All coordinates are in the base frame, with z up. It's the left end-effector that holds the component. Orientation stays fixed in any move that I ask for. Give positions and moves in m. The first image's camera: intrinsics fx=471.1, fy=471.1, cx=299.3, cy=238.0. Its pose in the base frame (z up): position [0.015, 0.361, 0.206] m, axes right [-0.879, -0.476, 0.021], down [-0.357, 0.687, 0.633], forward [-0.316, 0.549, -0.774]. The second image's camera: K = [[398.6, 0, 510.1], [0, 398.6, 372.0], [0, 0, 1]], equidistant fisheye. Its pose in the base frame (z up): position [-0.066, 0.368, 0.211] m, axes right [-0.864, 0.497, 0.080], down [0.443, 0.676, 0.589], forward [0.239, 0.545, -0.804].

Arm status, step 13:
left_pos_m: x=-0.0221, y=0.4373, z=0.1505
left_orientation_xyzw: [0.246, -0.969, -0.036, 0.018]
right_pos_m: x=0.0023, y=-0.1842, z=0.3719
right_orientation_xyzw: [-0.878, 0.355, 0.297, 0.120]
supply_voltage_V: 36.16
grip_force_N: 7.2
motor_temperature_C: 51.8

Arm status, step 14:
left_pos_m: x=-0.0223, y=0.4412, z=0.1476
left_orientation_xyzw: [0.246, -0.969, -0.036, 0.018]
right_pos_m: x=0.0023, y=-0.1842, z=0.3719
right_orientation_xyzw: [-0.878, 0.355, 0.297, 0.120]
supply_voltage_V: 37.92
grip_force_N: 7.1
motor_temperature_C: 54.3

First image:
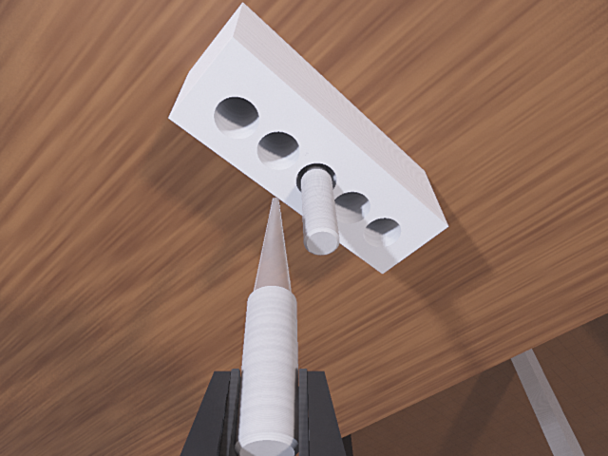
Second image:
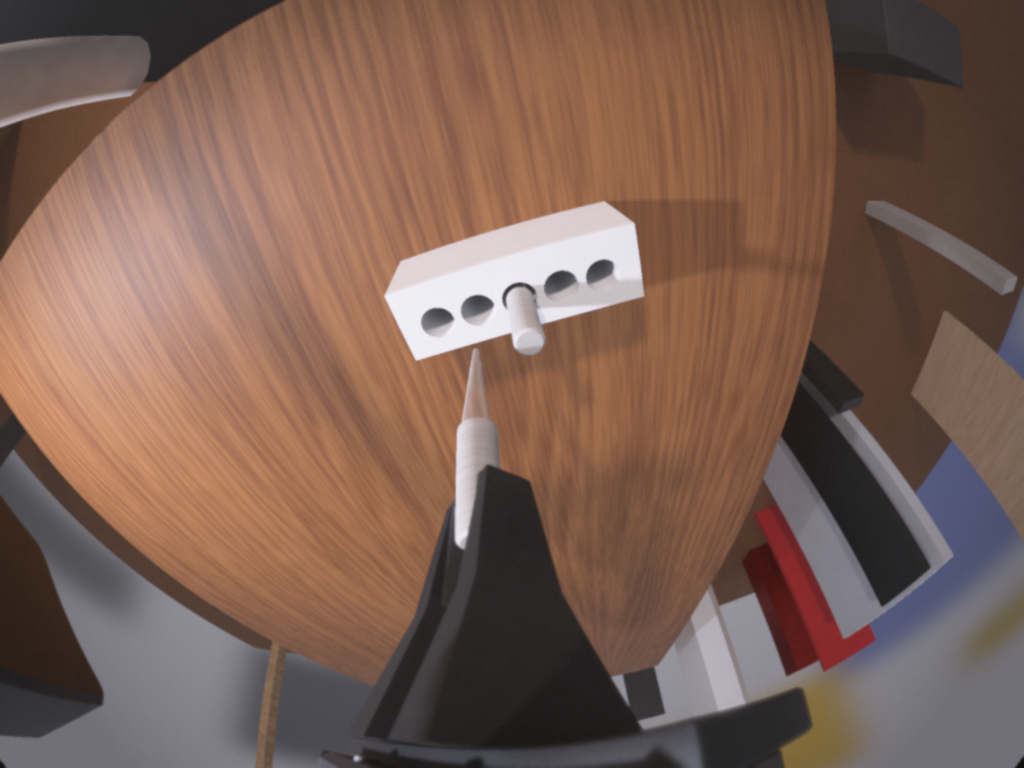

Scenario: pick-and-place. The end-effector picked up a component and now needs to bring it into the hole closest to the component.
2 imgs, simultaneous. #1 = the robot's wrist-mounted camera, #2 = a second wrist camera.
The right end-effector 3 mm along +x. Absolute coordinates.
x=0.0053, y=-0.1842, z=0.3719
